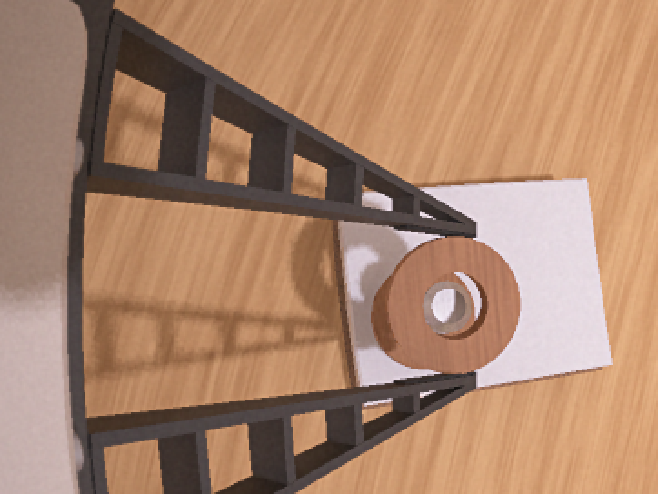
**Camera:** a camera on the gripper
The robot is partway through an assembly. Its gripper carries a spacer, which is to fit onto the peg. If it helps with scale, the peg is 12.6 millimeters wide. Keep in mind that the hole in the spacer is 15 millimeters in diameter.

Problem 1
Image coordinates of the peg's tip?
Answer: (449, 306)
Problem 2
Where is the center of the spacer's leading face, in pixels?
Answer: (449, 303)
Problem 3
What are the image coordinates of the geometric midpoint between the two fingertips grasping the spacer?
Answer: (469, 304)
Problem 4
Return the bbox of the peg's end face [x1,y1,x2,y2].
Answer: [432, 288, 466, 323]
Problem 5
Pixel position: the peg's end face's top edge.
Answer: (449, 288)
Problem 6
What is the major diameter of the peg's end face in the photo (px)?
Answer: 35 px
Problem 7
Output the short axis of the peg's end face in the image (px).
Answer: 34 px
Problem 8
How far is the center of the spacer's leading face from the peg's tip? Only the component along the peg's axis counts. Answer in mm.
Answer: Unclear from nearly end-on: roughly 0 to 15 mm. A side view would help.
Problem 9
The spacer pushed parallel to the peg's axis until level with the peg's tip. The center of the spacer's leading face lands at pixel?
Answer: (443, 306)
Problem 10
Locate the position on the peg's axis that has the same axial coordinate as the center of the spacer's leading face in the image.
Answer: (456, 303)
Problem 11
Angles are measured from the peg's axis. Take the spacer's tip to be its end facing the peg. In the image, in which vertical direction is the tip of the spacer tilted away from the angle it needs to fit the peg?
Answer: Up
